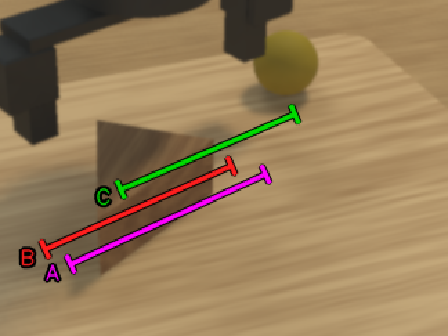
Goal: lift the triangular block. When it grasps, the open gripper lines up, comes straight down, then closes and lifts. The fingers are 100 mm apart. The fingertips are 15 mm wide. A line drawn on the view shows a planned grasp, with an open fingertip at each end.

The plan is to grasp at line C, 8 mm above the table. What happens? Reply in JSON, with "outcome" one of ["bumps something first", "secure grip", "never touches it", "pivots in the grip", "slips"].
{"outcome": "bumps something first"}
